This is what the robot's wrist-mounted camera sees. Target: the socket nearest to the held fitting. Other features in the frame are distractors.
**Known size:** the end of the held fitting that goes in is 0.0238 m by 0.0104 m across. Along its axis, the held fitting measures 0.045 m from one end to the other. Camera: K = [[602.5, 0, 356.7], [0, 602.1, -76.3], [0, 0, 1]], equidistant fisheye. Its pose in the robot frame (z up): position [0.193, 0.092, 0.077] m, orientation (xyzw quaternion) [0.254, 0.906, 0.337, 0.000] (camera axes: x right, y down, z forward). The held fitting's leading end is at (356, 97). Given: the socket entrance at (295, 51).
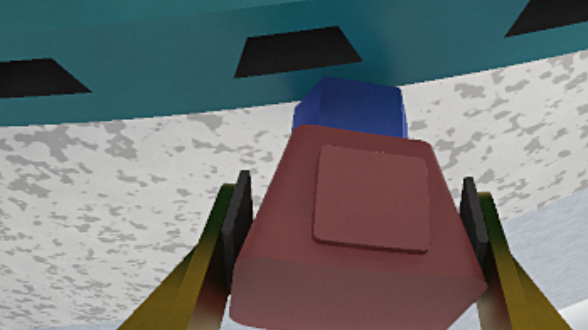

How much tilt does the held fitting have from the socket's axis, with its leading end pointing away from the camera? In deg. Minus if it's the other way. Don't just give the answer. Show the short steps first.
If it were straight, the held fitting would be seen about 55° from end-on
It's seen about 49° from end-on
Its tail end leans 55 - 49 = 6° nearer to the camera, so its leading end points further from the camera
Final answer: 6
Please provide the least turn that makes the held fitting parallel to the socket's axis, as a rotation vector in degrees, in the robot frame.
[-11, -7, 0]
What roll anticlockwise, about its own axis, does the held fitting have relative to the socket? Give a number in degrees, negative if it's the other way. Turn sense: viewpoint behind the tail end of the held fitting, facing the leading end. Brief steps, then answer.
Across its leading end, its midline runs from (303, 88) to (409, 105)
Matched to the socket, that would run from (302, 97) to (411, 97)
So it's rolled about 13° clockwise
Final answer: -13
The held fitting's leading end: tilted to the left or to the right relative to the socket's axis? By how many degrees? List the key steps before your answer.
Leading end at (356, 97)
30 mm back along its center line: (352, 227)
If it were straight, that would be at (386, 233)
The difference has a component of 33.4 px to the left
At about 5.89 px/mm, that's 33.4 / 5.89 = 5.7 mm
Its tail end leans asin(5.7 / 30) = 11° that way, so its leading end points to the right
Final answer: Right, 11°
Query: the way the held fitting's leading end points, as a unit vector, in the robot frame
[-0.12, 0.19, -0.97]
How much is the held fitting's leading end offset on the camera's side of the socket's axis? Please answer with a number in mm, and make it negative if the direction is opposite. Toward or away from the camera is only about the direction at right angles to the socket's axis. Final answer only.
-14.9
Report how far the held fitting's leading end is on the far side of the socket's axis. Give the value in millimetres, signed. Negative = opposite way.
14.9
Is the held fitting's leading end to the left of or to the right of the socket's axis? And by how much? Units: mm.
Right, 10.1 mm
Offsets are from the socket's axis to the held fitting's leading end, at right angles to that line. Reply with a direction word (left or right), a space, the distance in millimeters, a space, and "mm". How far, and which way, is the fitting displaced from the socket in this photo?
right 10.1 mm
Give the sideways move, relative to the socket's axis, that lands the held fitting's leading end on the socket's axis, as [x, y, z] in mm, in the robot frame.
[3.2, -17.7, 0.0]
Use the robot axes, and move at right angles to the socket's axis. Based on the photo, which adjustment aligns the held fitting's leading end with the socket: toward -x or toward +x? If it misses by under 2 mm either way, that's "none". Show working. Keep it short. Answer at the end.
Move to the right ≈ -10.1 mm, along [-0.91, 0.41, 0.00]
Move further from the camera ≈ -14.9 mm, along [0.41, 0.91, 0.00]
x: -10.1 × -0.91 + -14.9 × 0.41 = 3.1 mm
Final answer: +x
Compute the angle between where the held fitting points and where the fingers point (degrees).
20°
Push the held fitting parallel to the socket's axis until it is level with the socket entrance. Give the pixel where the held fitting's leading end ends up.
(355, 88)
